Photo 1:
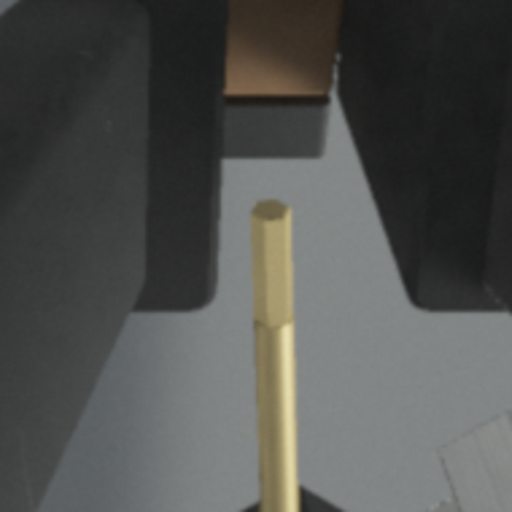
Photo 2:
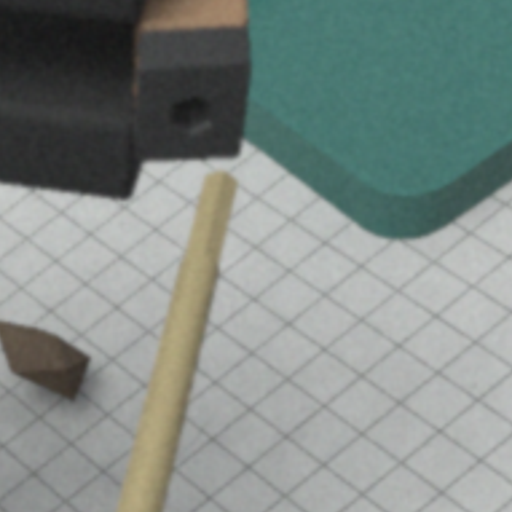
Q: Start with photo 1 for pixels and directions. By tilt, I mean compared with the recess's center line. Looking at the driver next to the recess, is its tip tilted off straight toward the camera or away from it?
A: Its tip is tilted off away from the camera.

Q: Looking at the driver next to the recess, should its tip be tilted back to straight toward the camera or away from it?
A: Its tip should be tilted back toward the camera.

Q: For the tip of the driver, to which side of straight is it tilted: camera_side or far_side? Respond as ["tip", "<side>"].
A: ["tip", "far_side"]

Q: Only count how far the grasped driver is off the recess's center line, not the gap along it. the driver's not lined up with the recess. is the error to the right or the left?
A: to the right

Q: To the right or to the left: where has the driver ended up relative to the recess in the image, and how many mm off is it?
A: To the right, 2.2 mm

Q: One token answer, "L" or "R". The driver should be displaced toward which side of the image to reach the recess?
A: L

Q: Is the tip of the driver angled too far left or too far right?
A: Too far left

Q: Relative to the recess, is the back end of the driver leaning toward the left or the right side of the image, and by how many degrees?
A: Toward the right side, 6 degrees

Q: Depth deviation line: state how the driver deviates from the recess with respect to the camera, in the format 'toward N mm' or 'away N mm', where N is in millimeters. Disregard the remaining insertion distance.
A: away 2.1 mm

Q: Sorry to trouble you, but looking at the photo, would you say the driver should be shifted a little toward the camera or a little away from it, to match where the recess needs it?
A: toward
